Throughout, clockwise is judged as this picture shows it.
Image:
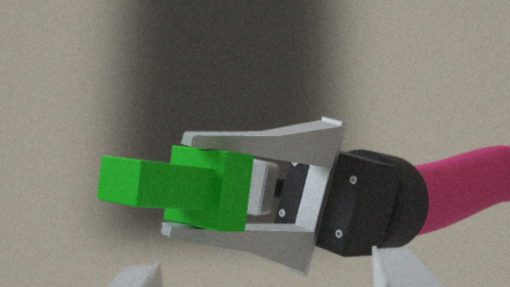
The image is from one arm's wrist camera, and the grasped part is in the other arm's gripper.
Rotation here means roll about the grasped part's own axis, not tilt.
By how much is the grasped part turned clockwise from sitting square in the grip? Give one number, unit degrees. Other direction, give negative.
-8.7
